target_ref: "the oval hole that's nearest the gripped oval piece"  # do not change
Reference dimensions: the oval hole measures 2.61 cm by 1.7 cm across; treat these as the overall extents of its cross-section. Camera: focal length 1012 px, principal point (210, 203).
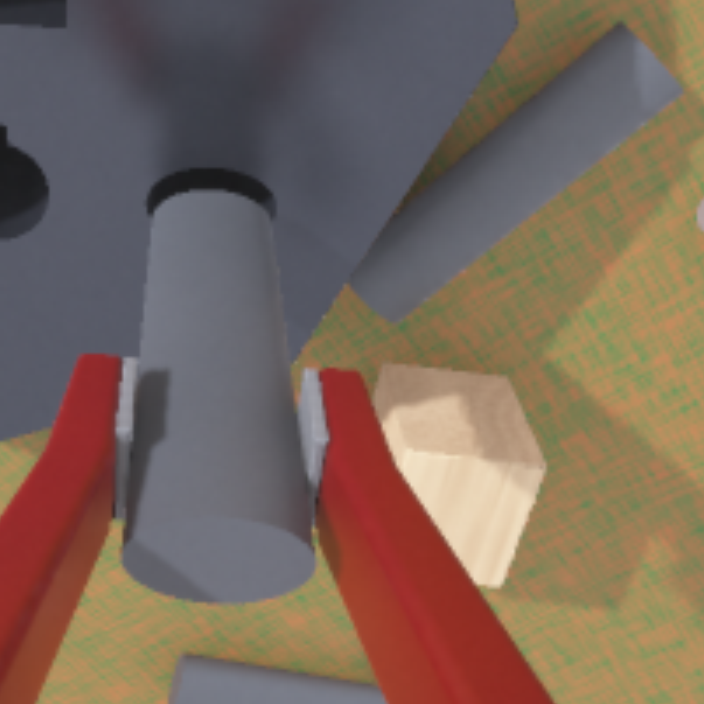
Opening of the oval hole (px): (211, 206)
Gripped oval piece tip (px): (212, 222)
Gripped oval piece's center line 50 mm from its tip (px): (215, 380)
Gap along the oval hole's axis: 7 mm
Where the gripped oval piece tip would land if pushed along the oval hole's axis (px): (211, 205)
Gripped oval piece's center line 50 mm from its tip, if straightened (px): (215, 380)

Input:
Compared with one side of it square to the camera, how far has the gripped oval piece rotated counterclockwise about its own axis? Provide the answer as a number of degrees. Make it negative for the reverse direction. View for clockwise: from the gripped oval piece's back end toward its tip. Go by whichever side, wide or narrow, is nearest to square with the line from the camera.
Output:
-6

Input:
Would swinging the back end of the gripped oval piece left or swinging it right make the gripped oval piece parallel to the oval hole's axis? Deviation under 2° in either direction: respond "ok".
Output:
ok

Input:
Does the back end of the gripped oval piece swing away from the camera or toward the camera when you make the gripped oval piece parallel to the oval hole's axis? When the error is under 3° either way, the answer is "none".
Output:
none

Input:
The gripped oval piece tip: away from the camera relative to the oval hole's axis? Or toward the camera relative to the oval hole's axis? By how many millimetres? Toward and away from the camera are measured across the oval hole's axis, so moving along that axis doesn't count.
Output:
0 mm
